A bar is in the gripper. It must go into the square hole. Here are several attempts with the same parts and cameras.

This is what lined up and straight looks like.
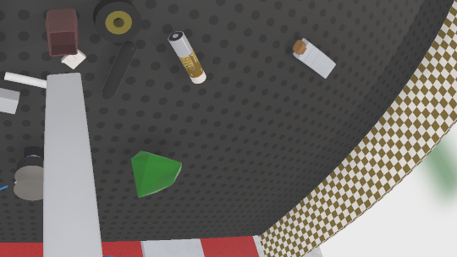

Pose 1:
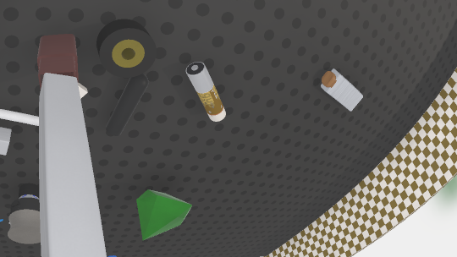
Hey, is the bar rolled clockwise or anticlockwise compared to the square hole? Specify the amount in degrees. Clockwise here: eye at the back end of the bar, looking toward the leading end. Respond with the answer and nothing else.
clockwise, 16.8°
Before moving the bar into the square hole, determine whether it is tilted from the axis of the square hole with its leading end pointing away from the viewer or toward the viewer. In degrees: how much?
away, 0.3°
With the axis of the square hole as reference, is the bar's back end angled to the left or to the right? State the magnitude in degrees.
right, 2.5°
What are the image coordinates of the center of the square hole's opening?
[58, 86]
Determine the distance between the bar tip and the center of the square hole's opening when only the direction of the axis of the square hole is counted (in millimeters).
6 mm

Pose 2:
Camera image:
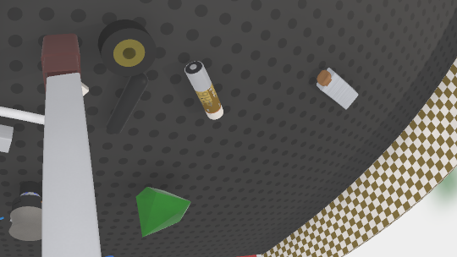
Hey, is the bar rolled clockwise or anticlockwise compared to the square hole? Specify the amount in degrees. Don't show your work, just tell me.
anticlockwise, 4.9°
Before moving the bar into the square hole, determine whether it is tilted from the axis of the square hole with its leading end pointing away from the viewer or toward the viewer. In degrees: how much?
away, 0.2°
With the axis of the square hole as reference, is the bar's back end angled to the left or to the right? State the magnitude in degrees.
left, 0.1°
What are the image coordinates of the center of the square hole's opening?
[62, 84]
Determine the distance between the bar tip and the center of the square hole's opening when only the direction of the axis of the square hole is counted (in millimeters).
11 mm

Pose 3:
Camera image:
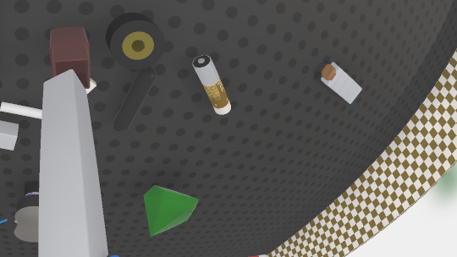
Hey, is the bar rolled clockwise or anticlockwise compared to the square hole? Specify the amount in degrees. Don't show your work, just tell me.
anticlockwise, 24.8°
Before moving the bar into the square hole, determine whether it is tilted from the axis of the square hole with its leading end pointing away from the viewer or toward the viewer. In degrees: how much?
toward, 1.3°
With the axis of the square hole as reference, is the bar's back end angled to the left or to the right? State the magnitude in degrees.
left, 0.6°
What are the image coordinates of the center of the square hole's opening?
[72, 75]
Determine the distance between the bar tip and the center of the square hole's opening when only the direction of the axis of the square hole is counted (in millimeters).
11 mm

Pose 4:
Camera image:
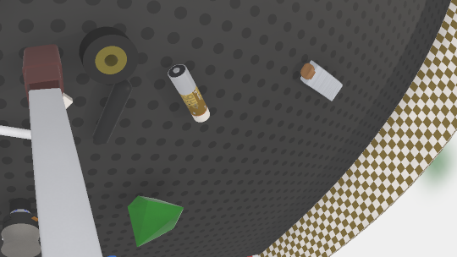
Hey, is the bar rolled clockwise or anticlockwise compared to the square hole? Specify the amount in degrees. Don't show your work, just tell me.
clockwise, 5.0°
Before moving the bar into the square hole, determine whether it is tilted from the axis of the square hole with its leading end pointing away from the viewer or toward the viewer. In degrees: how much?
away, 2.0°
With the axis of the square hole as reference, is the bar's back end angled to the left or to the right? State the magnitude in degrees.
right, 2.0°
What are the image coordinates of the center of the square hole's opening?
[44, 95]
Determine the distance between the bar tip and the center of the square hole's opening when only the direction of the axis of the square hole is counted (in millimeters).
5 mm

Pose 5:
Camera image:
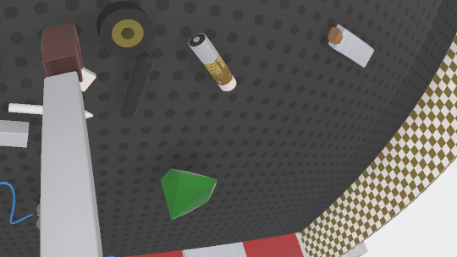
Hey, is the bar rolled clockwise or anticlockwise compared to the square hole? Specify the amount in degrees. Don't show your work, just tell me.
0.0°
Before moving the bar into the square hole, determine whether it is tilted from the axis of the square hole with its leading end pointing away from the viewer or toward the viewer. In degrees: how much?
away, 0.1°
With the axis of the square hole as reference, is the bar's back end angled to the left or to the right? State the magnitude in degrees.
right, 0.2°
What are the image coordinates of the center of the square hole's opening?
[63, 71]
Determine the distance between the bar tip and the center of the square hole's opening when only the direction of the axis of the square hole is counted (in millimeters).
20 mm

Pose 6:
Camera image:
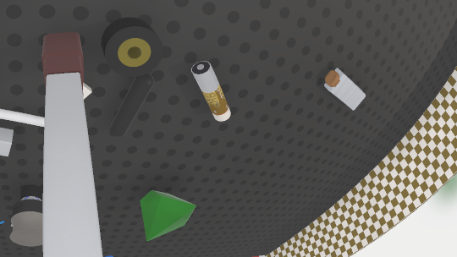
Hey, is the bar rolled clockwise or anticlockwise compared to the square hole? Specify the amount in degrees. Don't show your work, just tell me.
0.0°
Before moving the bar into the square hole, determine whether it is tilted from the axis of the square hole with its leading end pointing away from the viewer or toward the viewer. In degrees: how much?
toward, 0.1°
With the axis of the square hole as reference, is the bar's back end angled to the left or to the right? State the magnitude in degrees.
right, 0.1°
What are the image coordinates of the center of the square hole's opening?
[64, 86]
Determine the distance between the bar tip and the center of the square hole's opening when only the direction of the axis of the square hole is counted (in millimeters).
1 mm

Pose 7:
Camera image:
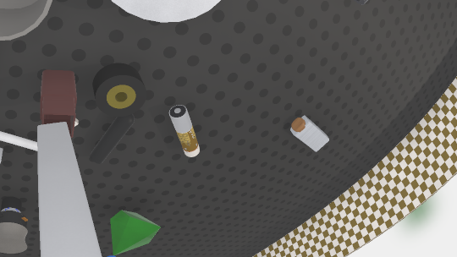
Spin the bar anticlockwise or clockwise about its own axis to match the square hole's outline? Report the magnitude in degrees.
clockwise, 8.3°
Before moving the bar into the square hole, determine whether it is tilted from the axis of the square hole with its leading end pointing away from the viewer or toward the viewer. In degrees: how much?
away, 19.2°
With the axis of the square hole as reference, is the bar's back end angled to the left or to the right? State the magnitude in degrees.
right, 3.3°
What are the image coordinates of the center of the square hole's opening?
[58, 126]
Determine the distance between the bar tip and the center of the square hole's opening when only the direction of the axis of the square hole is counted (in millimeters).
11 mm
